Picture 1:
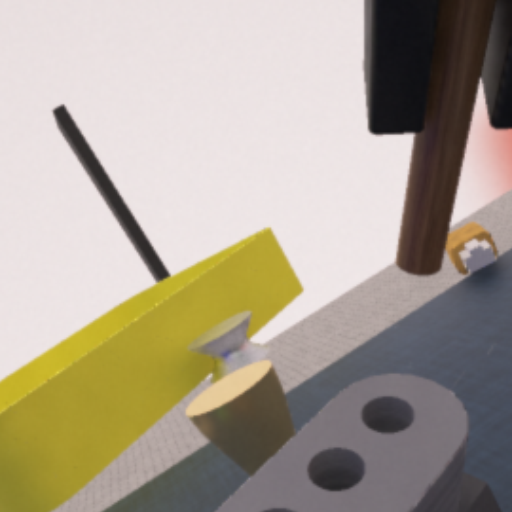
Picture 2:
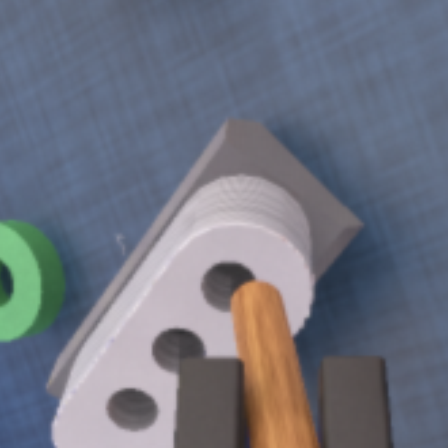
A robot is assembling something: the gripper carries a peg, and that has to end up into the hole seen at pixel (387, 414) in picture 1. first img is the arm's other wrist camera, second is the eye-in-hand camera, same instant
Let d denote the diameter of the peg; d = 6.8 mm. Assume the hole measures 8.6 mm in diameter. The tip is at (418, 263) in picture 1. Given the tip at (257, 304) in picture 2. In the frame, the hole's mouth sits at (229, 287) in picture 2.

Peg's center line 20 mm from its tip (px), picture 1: (444, 119)
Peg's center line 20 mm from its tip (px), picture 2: (273, 389)
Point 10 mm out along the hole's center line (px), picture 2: (226, 319)
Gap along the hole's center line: 22.0 mm
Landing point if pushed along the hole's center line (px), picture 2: (260, 234)
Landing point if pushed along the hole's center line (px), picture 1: (412, 378)
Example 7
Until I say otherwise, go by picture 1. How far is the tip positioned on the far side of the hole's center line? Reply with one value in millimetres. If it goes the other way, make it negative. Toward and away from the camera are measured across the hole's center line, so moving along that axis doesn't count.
+9.0
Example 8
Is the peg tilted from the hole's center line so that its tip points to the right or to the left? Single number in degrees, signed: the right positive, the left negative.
-6.4
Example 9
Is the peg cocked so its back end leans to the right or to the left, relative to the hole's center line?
Right
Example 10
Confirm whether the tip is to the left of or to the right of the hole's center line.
Right
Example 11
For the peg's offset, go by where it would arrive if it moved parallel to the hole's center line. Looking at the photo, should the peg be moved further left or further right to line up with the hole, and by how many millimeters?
Further left, 3.8 mm
